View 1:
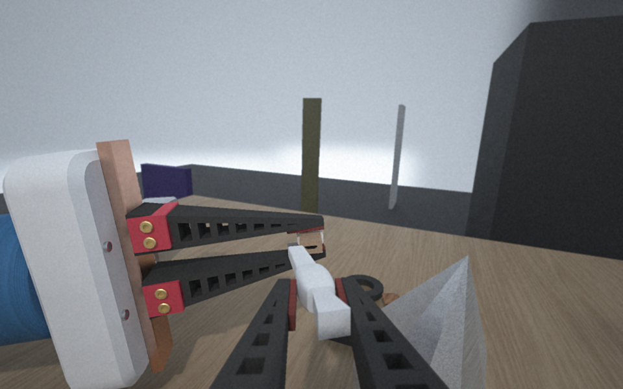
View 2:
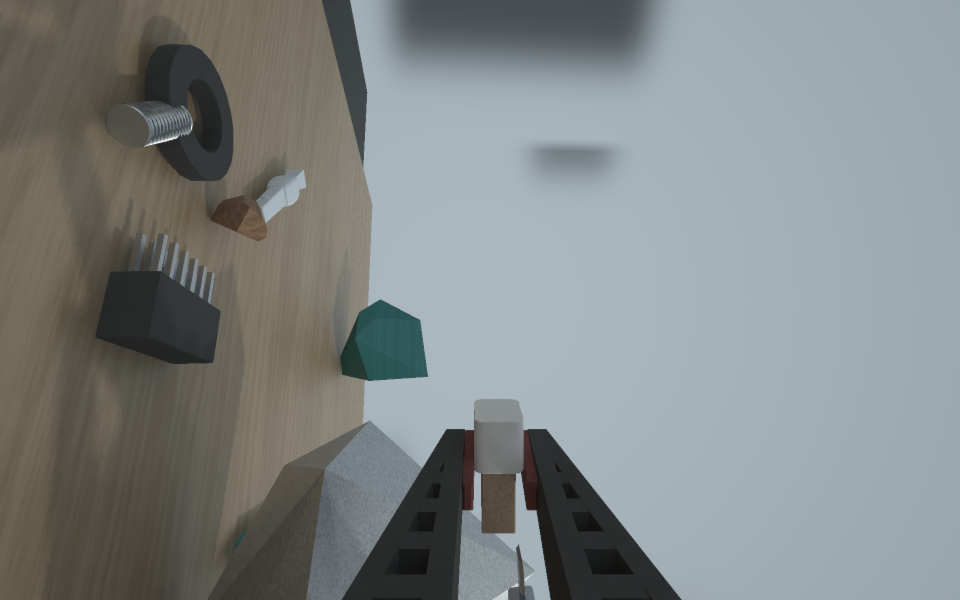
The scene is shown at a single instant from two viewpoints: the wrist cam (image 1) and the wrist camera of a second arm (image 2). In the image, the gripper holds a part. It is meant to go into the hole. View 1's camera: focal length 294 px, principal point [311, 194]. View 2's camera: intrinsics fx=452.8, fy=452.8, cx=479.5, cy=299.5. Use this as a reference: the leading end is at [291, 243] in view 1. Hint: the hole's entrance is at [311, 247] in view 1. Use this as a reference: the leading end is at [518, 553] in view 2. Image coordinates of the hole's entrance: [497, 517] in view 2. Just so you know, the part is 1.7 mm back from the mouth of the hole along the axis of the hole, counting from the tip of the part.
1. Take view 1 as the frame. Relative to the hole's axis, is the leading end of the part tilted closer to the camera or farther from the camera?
Farther
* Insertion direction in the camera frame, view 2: [0.00, -1.00, -0.09]
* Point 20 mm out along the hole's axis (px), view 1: [312, 265]

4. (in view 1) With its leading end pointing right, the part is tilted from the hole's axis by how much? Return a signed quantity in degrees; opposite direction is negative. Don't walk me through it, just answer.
-11

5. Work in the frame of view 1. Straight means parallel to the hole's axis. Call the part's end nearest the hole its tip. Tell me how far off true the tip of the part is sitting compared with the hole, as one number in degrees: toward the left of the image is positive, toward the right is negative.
11°
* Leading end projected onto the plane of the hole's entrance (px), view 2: [518, 545]
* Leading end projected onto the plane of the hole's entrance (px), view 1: [291, 242]
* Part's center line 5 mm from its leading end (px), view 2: [520, 573]

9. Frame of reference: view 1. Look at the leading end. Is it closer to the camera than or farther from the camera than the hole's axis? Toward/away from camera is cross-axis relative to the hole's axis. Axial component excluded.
Closer

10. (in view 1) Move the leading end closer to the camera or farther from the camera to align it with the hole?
Farther
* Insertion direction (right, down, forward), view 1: [-0.04, -0.24, 0.97]
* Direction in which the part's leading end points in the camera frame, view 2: [-0.08, -0.96, -0.27]
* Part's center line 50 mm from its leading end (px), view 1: [314, 287]

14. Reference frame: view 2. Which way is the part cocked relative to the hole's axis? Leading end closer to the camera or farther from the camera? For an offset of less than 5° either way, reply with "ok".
Closer

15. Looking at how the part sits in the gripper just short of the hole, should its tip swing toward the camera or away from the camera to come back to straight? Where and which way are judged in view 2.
Its tip should swing 11° away from the camera.
